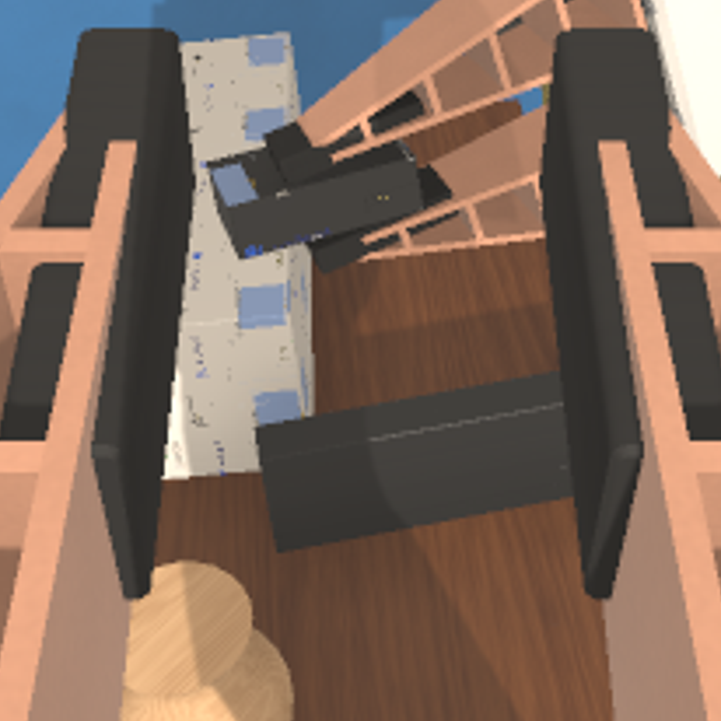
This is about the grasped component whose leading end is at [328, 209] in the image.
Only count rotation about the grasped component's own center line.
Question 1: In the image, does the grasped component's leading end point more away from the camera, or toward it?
toward
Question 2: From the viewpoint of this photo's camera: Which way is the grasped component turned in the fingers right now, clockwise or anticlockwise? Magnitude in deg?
9° clockwise
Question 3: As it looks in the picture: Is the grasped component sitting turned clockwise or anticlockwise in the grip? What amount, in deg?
9° clockwise
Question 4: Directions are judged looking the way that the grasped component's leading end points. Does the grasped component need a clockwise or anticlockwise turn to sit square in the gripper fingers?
clockwise
